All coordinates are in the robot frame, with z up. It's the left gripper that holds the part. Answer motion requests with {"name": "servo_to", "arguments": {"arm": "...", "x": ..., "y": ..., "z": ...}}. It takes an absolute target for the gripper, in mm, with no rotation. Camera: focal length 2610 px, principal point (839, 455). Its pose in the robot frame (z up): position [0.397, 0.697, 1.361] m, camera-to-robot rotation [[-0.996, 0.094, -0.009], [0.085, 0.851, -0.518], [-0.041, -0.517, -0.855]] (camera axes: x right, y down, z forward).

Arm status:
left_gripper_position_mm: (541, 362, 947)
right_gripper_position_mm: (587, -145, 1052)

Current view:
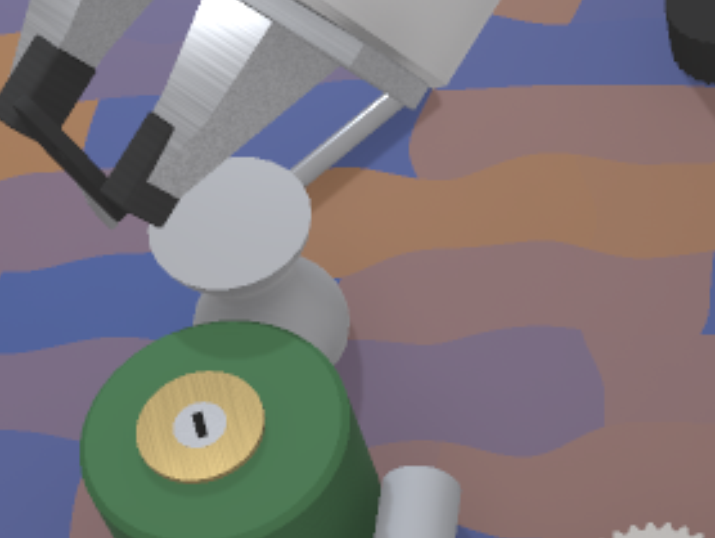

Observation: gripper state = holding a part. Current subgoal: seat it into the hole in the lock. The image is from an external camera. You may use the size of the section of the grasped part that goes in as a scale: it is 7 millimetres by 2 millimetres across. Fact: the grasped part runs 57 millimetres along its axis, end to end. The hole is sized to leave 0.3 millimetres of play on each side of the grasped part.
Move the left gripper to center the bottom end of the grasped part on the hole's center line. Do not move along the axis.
{"name": "servo_to", "arguments": {"arm": "left", "x": 539, "y": 368, "z": 947}}
